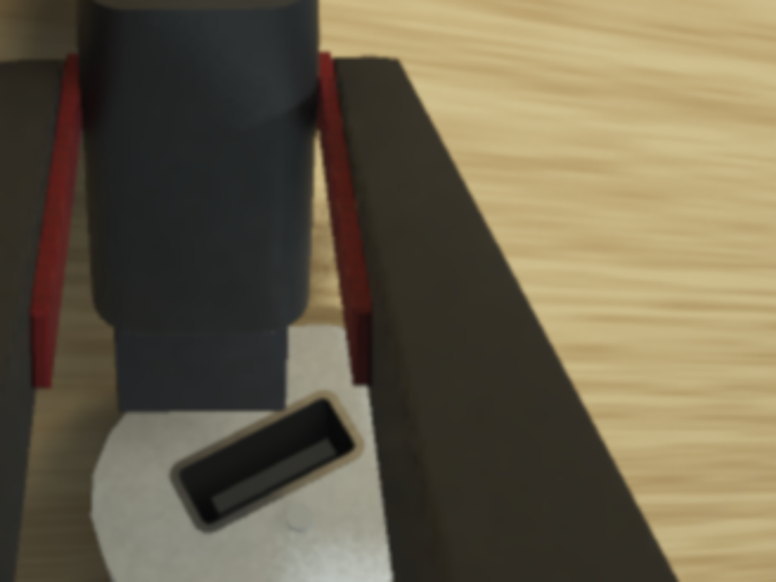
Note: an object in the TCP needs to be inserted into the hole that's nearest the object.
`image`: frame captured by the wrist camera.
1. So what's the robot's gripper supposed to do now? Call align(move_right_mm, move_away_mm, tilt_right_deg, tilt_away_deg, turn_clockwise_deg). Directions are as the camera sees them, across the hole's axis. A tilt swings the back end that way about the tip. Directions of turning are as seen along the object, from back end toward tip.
align(3.3, -1.8, -8, -3, -25)
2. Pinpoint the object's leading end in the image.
(201,387)
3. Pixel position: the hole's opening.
(266,460)
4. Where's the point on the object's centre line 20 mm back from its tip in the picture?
(200,210)
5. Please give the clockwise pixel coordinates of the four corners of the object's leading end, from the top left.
(118,361), (284,360), (286,413), (117,414)
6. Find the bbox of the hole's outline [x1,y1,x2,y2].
[175, 395, 359, 528]
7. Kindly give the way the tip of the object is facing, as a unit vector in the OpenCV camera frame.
[0.01, 0.74, 0.67]
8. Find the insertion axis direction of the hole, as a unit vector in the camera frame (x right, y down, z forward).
[0.13, 0.69, 0.72]
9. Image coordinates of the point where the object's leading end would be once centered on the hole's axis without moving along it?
(252,397)
